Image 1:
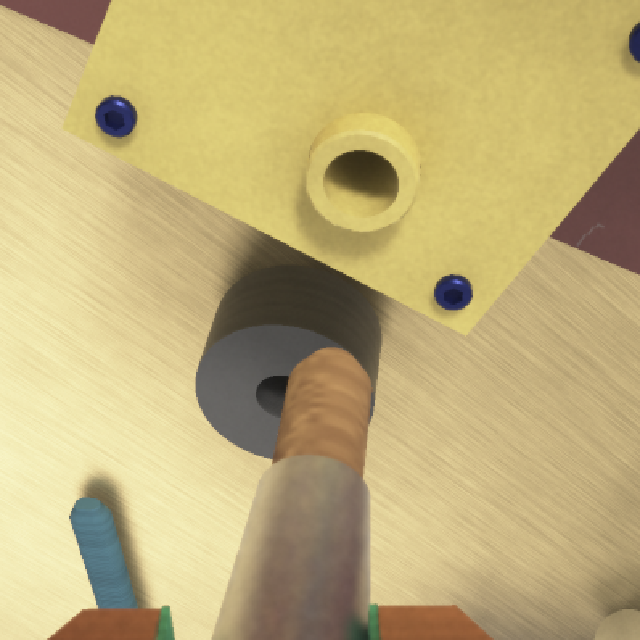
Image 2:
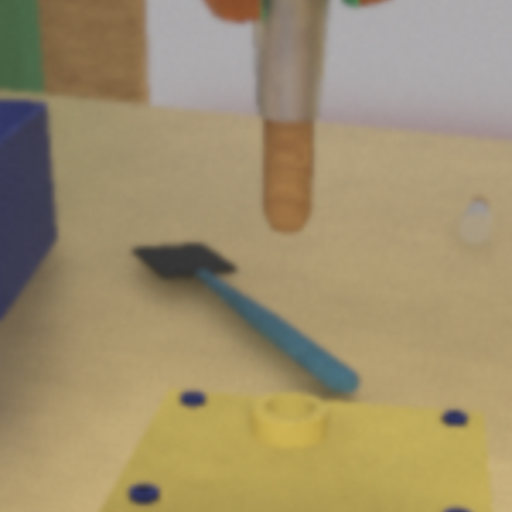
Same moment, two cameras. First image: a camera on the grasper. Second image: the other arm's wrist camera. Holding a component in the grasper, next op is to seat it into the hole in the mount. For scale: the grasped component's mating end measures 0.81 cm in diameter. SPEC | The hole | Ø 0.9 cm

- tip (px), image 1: (332, 367)
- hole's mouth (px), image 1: (360, 184)
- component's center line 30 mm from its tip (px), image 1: (295, 616)
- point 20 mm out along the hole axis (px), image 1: (343, 282)
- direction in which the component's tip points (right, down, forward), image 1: [0.12, -0.63, 0.77]
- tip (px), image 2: (287, 229)
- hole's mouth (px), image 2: (290, 406)
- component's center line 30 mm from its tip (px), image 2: (290, 26)
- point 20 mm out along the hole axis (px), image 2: (293, 292)
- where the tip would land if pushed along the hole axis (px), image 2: (282, 398)
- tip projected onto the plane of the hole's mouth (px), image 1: (360, 210)
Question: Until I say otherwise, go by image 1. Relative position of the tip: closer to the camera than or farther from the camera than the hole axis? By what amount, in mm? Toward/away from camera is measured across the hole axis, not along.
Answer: farther, 3.5 mm
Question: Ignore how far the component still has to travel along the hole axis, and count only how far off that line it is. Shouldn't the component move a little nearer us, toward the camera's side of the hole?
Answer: Yes
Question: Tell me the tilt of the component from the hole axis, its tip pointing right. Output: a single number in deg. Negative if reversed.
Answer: -0.8
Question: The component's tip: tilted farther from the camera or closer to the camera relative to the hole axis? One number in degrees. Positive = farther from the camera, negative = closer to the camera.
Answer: 1.3
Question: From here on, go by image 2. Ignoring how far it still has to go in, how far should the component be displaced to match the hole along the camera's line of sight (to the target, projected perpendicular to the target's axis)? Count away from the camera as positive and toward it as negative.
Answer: -3.3 mm
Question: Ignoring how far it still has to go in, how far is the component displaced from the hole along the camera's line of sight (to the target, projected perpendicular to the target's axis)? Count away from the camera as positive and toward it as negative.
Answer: +3.3 mm
